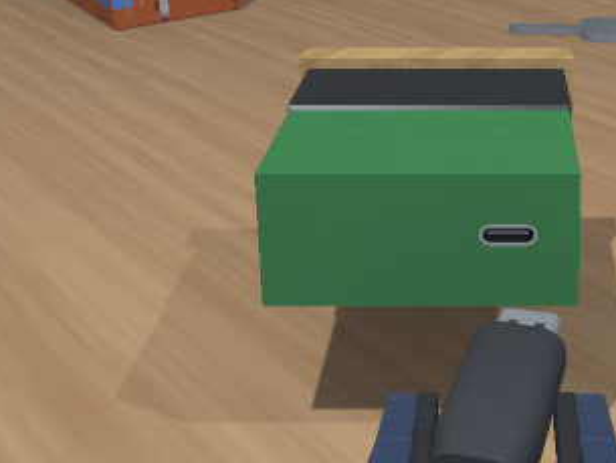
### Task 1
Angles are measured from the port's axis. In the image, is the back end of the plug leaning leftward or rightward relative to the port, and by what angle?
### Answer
Leftward, 13°

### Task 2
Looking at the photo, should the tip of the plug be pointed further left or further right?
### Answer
It should be pointed further left.

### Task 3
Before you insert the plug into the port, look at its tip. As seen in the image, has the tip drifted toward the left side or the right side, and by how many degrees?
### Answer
The right side, 13 degrees

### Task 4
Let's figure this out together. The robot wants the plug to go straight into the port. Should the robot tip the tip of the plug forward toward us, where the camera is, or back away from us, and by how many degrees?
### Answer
Back away from us, 2 degrees.

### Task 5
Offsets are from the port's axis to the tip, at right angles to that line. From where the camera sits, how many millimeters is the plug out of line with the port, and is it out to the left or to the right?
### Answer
3 mm, to the right

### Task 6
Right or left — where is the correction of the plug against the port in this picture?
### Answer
Left

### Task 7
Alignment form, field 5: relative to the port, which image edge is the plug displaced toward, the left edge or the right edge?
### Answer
Right edge

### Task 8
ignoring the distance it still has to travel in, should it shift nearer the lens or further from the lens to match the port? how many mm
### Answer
further from the lens, 4 mm
